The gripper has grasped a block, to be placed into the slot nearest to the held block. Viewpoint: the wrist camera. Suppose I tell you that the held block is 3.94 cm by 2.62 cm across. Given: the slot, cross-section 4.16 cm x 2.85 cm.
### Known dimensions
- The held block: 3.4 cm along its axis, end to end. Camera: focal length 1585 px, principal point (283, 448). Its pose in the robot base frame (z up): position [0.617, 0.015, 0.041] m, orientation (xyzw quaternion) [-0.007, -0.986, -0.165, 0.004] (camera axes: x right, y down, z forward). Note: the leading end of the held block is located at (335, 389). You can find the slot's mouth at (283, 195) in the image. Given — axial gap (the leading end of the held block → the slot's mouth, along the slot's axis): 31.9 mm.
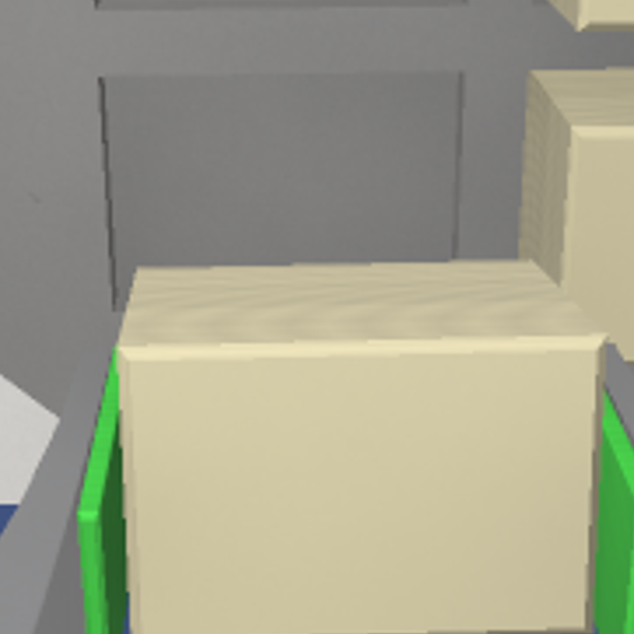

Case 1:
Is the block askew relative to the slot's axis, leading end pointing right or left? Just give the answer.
left

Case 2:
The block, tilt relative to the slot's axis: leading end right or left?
left

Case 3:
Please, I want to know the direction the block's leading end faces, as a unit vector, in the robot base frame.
[0.03, 0.02, -1.00]

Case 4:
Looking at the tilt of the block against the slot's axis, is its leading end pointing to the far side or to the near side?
far side

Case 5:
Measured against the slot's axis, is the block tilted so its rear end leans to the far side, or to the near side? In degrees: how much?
near side, 7°

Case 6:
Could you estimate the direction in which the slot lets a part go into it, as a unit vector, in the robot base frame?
[0.00, -0.11, -0.99]

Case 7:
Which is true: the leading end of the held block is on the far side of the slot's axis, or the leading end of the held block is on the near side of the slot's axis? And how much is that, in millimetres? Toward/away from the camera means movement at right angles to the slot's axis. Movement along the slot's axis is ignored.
far side, 11.5 mm

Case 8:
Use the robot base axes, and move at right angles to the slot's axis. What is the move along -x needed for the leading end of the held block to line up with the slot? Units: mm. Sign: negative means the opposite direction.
-4.9
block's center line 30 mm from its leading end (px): (360, 484)
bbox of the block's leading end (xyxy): [147, 267, 521, 505]
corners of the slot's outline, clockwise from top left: (98, 76), (464, 71), (455, 307), (112, 312)
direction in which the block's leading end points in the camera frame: [-0.04, -0.30, 0.95]
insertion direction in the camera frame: [-0.01, -0.43, 0.90]
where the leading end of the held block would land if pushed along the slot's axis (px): (324, 285)
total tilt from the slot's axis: 8°
